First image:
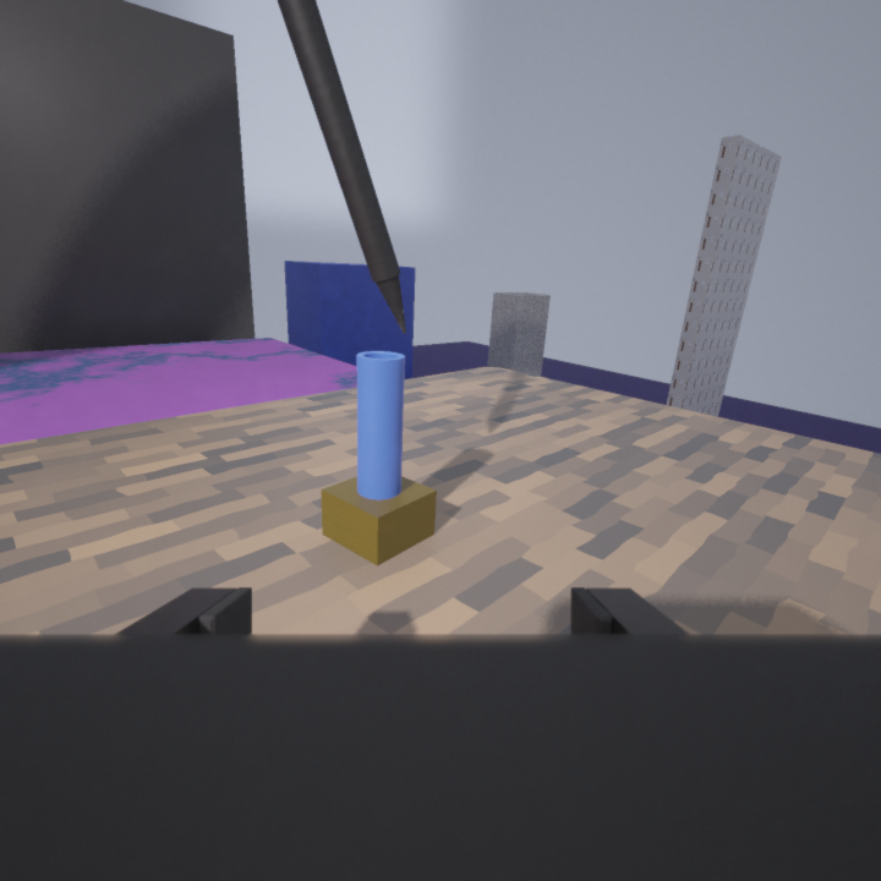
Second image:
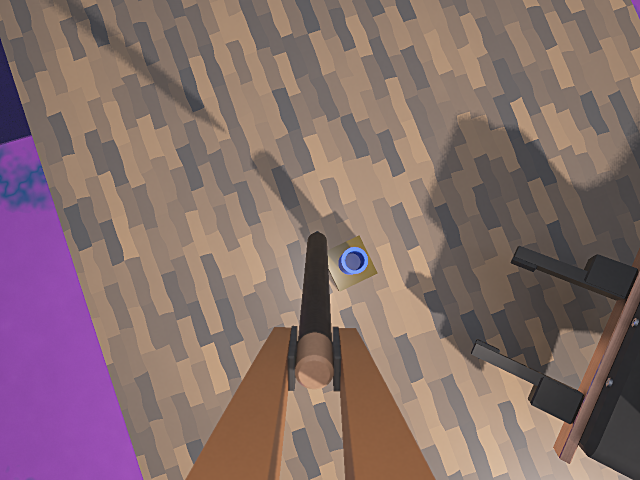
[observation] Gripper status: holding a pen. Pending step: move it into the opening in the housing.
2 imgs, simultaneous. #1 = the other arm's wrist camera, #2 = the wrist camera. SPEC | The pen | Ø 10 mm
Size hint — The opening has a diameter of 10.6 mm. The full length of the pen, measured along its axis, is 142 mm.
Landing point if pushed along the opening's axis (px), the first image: (404, 343)
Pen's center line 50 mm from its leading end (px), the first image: (355, 181)
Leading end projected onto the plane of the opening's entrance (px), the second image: (317, 232)
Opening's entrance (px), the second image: (354, 260)
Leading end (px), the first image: (405, 333)
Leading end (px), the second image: (317, 231)
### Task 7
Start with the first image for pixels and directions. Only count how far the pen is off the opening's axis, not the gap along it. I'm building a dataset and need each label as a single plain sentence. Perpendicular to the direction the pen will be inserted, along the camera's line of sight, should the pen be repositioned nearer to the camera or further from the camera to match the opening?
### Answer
It should be repositioned nearer to the camera.
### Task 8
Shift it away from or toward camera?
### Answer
Toward
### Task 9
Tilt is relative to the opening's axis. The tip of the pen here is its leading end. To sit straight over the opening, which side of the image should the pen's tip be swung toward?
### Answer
Left
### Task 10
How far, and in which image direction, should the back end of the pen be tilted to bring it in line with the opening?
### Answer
20° to the right
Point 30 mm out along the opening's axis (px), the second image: (359, 257)
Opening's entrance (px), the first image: (381, 355)
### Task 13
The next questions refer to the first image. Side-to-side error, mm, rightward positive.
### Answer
7.8 mm
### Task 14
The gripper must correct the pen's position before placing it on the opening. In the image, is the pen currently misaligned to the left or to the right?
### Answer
To the right
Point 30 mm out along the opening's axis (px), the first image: (382, 252)
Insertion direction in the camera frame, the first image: [-0.05, 0.94, 0.34]
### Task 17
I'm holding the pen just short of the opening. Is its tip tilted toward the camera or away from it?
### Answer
Away from the camera.
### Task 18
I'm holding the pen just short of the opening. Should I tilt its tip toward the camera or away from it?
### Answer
Toward the camera.
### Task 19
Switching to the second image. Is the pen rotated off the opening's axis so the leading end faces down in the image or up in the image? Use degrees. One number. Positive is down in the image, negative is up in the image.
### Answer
-21
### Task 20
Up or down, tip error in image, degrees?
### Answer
Up 21°
